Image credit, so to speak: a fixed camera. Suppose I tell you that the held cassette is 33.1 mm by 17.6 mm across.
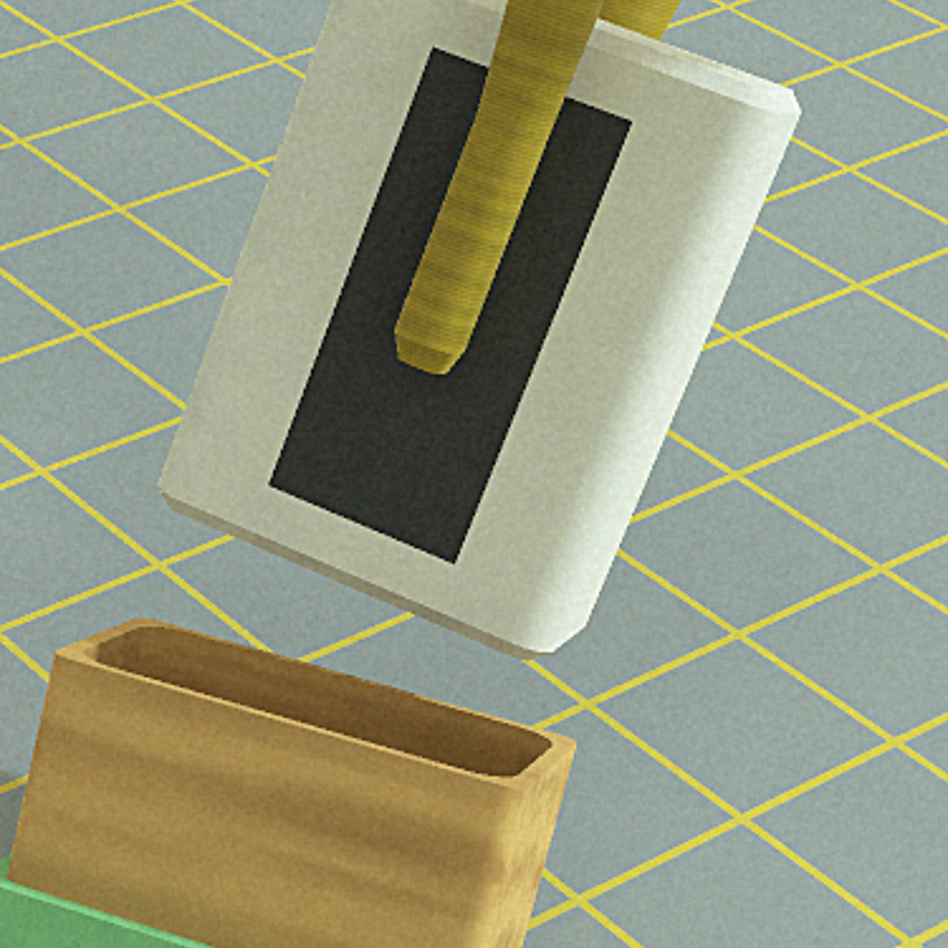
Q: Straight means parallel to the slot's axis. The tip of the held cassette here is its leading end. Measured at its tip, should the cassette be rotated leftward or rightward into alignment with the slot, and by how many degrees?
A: Rightward, 7°

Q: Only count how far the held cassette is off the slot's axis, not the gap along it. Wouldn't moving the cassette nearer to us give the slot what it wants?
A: Yes

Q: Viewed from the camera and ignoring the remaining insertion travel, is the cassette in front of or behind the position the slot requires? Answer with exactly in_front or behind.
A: behind

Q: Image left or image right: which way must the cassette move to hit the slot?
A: Image left

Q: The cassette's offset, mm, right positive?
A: 1.3 mm

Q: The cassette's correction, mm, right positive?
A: -1.3 mm

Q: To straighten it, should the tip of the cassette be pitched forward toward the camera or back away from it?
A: The tip should be pitched forward toward the camera.

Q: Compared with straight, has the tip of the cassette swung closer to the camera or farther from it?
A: farther
